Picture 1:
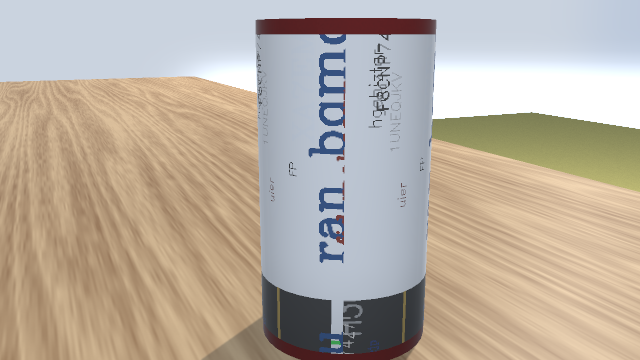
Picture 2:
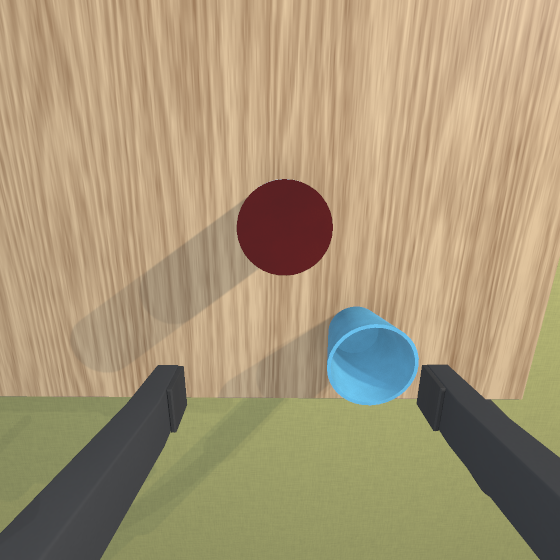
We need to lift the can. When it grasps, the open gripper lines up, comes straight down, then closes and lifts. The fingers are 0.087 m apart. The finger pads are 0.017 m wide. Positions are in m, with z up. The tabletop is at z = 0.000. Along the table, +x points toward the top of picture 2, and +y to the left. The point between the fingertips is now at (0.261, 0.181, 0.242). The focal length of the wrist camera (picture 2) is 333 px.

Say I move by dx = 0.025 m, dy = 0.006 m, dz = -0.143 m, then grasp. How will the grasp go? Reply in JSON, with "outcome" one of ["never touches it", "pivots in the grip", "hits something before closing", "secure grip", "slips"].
{"outcome": "secure grip"}
